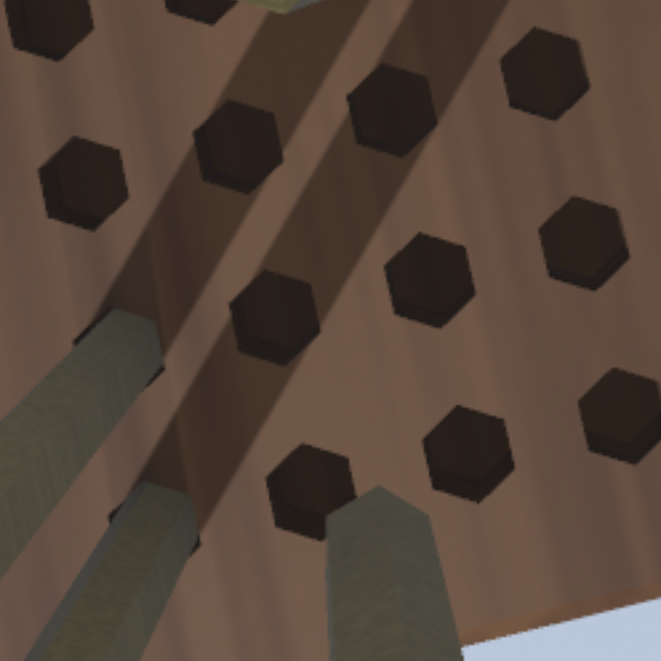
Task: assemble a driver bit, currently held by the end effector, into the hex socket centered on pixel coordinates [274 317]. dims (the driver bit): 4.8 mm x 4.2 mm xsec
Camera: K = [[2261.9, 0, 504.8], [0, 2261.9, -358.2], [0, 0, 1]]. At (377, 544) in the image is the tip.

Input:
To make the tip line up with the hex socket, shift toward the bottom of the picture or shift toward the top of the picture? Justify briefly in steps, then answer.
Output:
Tip at (377, 544), hex socket at (274, 317)
Gap along the axis ≈ 36.3 mm
Pushed straight in, it lands at (405, 375)
Its miss has a component of 58.3 px toward the bottom of the picture
Scale that way ≈ 18.05 px/mm
Offset = 58.3 / 18.05 = 3.2 mm
=> Up
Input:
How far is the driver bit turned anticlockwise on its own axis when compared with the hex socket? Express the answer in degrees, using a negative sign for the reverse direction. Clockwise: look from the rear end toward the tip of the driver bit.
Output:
-14
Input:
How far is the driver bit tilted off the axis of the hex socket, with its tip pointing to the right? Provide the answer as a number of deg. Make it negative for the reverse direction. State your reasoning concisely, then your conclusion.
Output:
Tip at (377, 544)
10 mm back along its center line: (386, 611)
If it were straight, that would be at (365, 616)
The difference has a component of 21.6 px to the right
At about 27.17 px/mm, that's 21.6 / 27.17 = 0.8 mm
Its rear end leans asin(0.8 / 10) = 5° that way, so its tip points to the left
=> -5
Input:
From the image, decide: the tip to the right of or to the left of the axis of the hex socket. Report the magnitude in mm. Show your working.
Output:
Tip at (377, 544), hex socket at (274, 317)
Gap along the axis ≈ 36.3 mm
Pushed straight in, it lands at (405, 375)
Its miss has a component of 131.5 px to the right
Scale that way ≈ 17.5 px/mm
Offset = 131.5 / 17.5 = 7.5 mm
=> 7.5 mm right
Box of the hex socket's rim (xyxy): [229, 270, 319, 365]
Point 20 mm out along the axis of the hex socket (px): (237, 386)
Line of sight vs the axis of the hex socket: 10 deg
